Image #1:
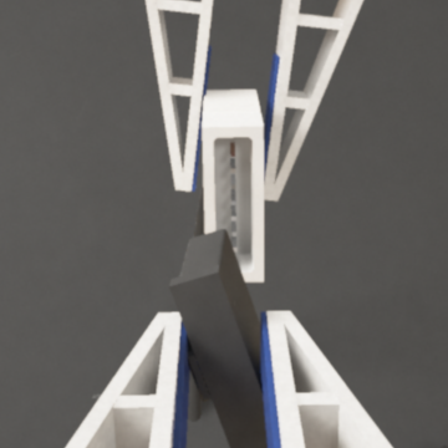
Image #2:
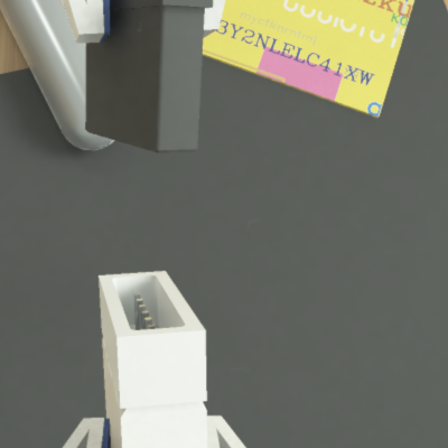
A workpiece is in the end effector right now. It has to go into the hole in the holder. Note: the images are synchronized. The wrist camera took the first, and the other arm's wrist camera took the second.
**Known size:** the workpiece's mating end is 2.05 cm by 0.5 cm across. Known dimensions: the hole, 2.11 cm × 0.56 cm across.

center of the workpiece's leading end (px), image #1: (233, 305)
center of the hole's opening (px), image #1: (234, 206)
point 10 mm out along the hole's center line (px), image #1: (235, 234)
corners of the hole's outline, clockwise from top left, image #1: (213, 137), (252, 136), (253, 272), (216, 273)
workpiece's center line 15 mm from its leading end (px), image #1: (227, 364)
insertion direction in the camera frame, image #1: [0.01, -0.29, 0.96]
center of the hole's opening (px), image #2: (144, 299)
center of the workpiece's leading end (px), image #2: (136, 141)
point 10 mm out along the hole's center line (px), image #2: (141, 211)
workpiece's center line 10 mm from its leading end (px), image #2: (138, 50)
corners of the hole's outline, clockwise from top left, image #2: (111, 277), (155, 274), (186, 326), (130, 330)
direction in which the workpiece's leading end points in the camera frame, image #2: [-0.03, 0.95, 0.30]
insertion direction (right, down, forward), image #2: [0.04, 0.96, 0.26]
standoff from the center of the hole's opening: 17 mm
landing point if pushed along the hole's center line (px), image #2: (141, 283)
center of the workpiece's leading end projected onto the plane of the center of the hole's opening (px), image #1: (230, 249)
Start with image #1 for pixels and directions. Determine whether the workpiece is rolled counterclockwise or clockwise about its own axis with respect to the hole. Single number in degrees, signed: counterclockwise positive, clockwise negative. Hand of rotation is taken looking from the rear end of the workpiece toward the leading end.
18
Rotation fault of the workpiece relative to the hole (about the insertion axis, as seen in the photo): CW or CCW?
CCW
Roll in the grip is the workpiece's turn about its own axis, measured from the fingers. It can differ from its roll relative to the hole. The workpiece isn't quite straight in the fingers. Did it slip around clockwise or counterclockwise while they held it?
It slipped around counterclockwise, 18 degrees.
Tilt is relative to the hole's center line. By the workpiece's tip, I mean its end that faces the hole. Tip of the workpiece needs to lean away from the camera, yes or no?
No
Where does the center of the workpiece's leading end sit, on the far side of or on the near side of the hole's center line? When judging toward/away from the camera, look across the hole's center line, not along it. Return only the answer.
far side
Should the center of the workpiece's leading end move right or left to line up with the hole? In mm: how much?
right, 1 mm
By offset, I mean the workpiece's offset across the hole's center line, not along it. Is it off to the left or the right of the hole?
left
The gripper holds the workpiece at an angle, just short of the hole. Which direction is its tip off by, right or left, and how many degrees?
Right, 3 degrees
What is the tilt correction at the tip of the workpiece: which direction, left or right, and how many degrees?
Left, 3°
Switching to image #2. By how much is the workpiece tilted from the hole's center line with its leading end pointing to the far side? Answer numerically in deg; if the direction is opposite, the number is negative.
3
